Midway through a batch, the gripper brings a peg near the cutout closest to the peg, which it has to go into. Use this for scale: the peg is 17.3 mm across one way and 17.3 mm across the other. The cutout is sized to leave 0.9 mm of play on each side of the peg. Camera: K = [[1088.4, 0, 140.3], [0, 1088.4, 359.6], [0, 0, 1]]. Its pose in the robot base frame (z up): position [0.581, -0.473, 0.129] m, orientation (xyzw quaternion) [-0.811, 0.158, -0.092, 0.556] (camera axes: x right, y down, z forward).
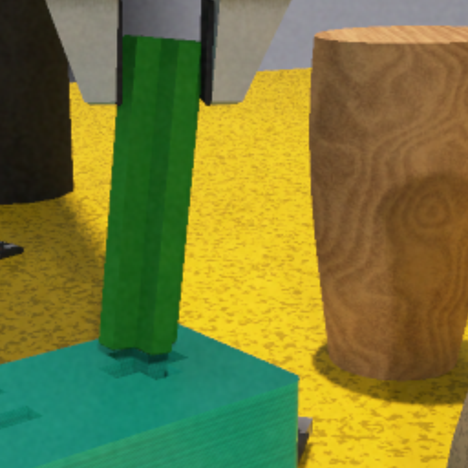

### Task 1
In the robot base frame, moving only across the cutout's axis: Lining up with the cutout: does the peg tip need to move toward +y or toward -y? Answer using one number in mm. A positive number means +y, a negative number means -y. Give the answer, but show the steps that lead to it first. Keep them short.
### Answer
Move to the right ≈ 1.1 mm, along [0.94, -0.35, 0.00]
Move further from the camera ≈ -3.7 mm, along [0.35, 0.94, 0.00]
y: 1.1 × -0.35 + -3.7 × 0.94 = -3.9 mm
Answer: -3.9
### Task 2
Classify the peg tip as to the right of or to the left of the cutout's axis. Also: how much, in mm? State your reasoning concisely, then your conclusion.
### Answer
Tip at (137, 344), cutout at (143, 363)
Gap along the axis ≈ 3.0 mm
Pushed straight in, it lands at (138, 357)
Its miss has a component of 5.2 px to the left
Scale that way ≈ 4.54 px/mm
Offset = 5.2 / 4.54 = 1.1 mm
Answer: left, 1.1 mm
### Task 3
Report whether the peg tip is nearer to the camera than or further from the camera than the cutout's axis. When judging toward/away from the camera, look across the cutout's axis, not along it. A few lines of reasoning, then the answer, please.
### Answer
Tip at (137, 344), cutout at (143, 363)
Gap along the axis ≈ 3.0 mm
Pushed straight in, it lands at (138, 357)
Its miss has a component of 6.2 px further from the camera
Scale that way ≈ 1.66 px/mm
Offset = 6.2 / 1.66 = 3.7 mm
Answer: further
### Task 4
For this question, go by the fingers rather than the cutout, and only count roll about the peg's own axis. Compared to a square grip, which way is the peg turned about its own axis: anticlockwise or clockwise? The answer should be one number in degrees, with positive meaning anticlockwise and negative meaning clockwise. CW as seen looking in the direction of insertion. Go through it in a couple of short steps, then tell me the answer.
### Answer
Across its tip, its midline runs from (107, 347) to (167, 340)
Square in the fingers, that would run from (101, 342) to (174, 346)
So it's rolled about 30° anticlockwise
Answer: 30
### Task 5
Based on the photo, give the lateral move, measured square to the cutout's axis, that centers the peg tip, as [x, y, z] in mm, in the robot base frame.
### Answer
[-0.2, -3.9, 0.0]
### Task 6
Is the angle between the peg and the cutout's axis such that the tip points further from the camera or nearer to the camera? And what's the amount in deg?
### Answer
nearer, 5°
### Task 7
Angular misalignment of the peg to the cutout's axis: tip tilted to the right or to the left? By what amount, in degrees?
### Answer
left, 6°
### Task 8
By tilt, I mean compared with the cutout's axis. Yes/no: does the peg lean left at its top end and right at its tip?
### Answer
no
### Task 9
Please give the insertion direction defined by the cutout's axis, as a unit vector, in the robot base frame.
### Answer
[0.00, 0.00, -1.00]
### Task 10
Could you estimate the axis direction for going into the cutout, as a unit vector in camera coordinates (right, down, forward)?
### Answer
[0.03, 0.93, 0.37]
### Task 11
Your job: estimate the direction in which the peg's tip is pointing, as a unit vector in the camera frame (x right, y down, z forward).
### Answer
[-0.08, 0.95, 0.29]
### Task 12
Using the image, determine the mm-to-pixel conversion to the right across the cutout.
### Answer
4.6
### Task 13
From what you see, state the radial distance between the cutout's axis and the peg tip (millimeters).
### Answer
3.9 mm
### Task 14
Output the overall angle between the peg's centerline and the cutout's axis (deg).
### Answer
8°
